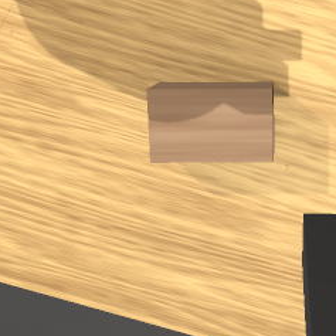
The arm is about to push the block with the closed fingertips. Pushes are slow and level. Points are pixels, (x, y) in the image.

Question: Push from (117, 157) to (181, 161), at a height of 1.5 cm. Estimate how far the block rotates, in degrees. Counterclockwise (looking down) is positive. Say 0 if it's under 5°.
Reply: 20
